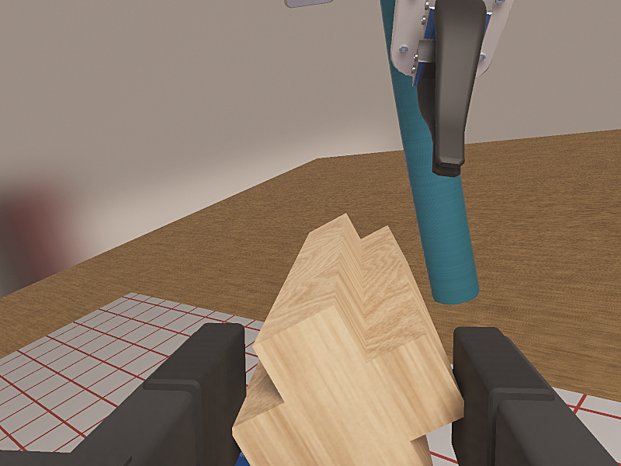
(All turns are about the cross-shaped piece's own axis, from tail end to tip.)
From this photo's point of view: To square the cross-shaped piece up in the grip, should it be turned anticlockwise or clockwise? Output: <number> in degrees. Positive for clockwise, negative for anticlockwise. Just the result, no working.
28
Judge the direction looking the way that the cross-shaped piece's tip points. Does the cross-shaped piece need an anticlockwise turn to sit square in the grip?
no
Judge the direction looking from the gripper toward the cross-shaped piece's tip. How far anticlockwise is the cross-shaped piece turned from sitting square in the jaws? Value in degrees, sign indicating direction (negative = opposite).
28
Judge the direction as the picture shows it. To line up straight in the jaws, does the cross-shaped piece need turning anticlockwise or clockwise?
clockwise
